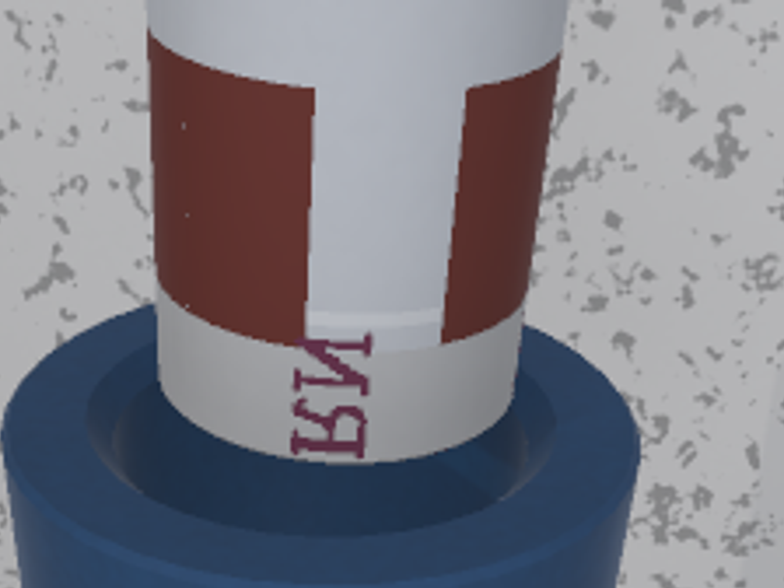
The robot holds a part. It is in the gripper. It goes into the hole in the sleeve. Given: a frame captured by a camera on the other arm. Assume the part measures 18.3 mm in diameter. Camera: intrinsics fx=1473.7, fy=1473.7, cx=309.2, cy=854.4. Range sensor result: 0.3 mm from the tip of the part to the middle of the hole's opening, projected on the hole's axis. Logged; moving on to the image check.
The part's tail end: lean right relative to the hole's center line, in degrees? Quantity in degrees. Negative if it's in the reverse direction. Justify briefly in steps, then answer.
Tip at (336, 380)
10 mm back along its center line: (346, 180)
If it were straight, that would be at (342, 179)
The difference has a component of 4.2 px right
At about 21.22 px/mm, that's 4.2 / 21.22 = 0.2 mm
Its tail end leans asin(0.2 / 10) = 1° that way, so its tip points left
So: 1

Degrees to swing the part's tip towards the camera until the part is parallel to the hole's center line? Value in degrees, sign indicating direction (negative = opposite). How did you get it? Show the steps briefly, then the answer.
If it were straight, the part would be seen about 64° from end-on
It's seen about 64° from end-on
Its tail end leans 64 - 64 = 0°
So: 0

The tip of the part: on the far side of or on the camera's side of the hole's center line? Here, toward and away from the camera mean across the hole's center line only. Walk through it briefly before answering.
Tip at (336, 380), hole at (321, 411)
Gap along the axis ≈ 0.3 mm
Pushed straight in, it lands at (335, 385)
Its miss has a component of 25.7 px away from the camera
Scale that way ≈ 9.16 px/mm
Offset = 25.7 / 9.16 = 2.8 mm
So: Far side

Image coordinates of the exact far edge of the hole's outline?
(324, 321)

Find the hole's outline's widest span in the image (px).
418 px

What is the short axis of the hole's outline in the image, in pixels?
200 px

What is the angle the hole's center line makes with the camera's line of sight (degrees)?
63 deg

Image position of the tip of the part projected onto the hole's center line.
(321, 405)
